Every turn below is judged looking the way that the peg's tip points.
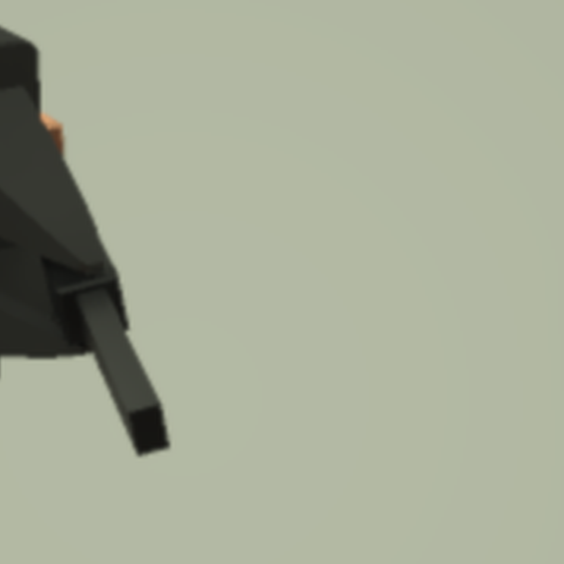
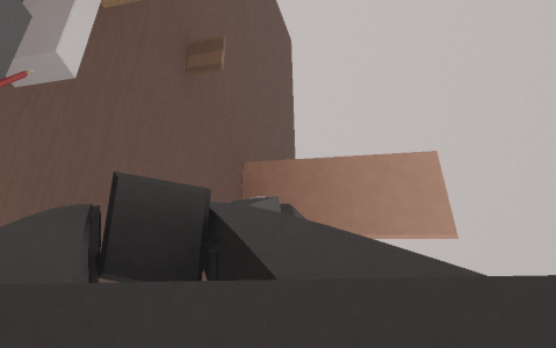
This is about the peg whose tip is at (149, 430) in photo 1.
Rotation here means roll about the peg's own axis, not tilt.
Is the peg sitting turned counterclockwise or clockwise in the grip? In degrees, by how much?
clockwise, 11 deg
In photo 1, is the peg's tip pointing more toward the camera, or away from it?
toward
